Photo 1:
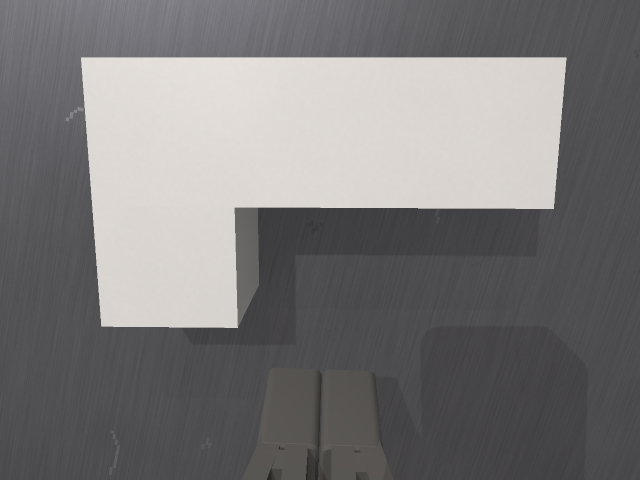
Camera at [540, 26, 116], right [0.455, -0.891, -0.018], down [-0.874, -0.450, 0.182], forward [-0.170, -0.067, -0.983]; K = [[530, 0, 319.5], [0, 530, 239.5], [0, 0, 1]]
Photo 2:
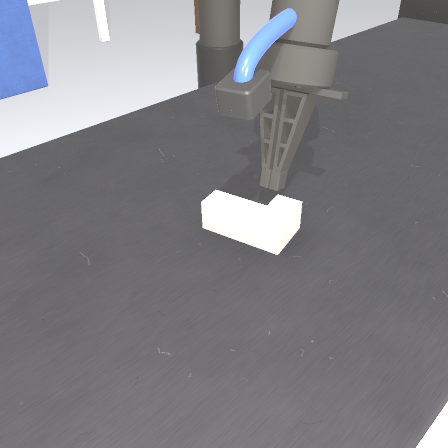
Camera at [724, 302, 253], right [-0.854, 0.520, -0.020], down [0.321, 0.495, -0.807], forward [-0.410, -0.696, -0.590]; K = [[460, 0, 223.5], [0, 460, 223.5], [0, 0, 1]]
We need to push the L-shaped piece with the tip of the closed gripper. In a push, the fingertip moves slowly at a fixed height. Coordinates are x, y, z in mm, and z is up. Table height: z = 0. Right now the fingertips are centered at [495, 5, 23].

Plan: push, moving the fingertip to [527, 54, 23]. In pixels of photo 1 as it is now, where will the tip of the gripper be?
[152, 136]

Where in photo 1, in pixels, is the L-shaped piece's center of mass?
[292, 161]

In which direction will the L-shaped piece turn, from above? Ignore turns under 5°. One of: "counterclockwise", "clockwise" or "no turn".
clockwise
